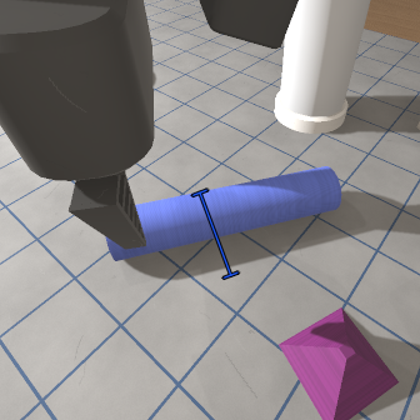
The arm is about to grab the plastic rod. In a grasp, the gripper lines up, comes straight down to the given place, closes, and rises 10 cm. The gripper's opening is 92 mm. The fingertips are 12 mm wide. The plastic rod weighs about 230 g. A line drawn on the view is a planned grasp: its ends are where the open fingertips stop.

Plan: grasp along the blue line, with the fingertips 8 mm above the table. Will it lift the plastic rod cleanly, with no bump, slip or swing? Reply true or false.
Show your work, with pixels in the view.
Open fingertips: (199, 192) and (230, 275)
Way in: clear.
The fingers overlap it by 32 mm from their tips.
Width at the pads: 40 mm
Once gripped, the pads press on it head-on.
Weight: about 230 g
Center of mass: (228, 210), 16 mm horizontally from the middle of where it's gripped
The pads can hold that.
Answer: true
